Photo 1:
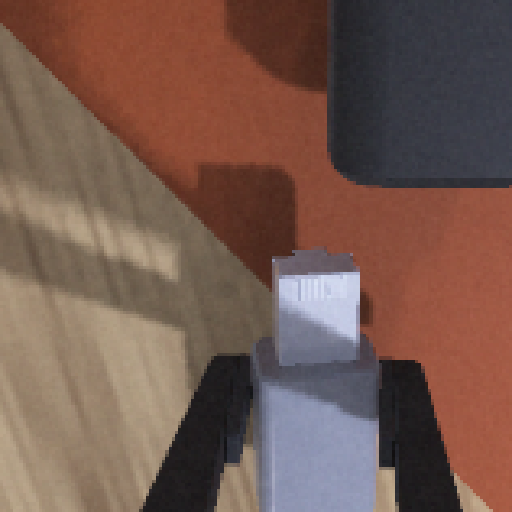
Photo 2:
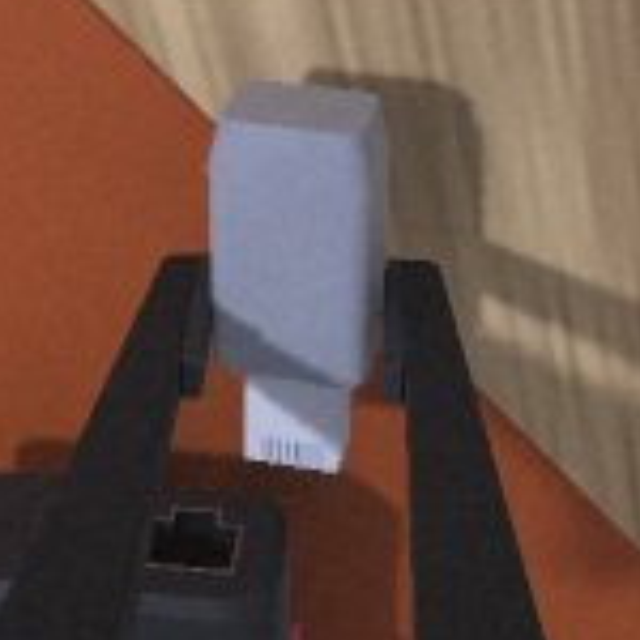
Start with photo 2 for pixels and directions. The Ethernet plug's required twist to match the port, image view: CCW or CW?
CCW
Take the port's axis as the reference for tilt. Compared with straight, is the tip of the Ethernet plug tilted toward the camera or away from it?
The tip is tilted 5° toward the camera.
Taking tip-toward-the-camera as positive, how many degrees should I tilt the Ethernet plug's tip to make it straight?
-5 degrees
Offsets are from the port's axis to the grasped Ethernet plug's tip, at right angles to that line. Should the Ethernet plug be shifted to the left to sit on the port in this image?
Yes
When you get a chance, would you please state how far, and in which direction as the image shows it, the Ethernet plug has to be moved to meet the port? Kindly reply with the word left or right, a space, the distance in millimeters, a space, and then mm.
left 14.3 mm
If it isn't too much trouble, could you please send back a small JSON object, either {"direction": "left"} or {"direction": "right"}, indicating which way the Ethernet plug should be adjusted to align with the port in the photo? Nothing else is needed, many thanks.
{"direction": "left"}
